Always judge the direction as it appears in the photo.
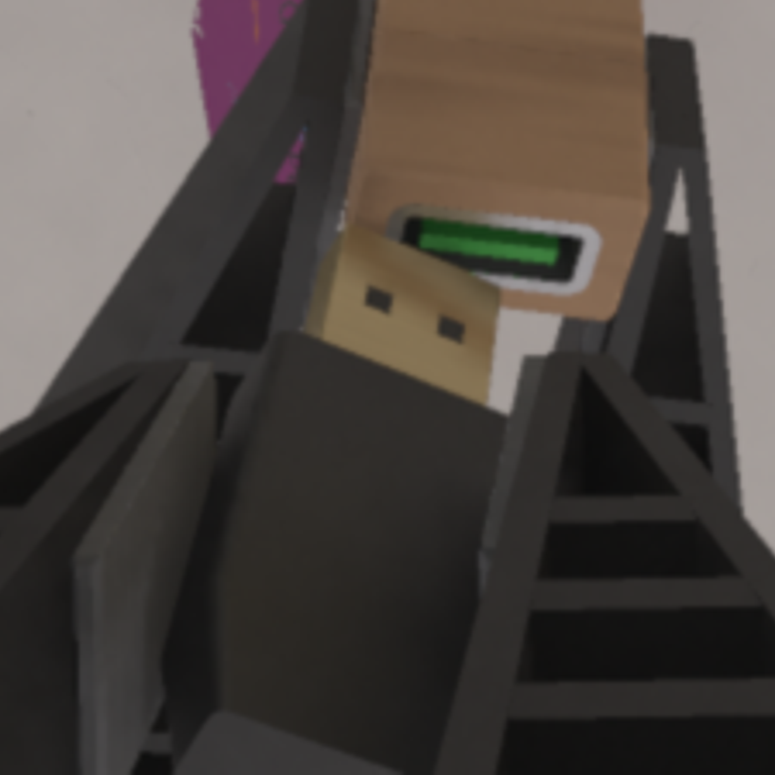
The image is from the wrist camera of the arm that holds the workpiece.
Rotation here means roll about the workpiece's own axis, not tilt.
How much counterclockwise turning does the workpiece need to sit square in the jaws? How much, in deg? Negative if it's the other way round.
+30.2
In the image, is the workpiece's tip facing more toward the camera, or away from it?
Away
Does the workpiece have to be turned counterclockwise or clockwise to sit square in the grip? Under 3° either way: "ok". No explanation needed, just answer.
Counterclockwise
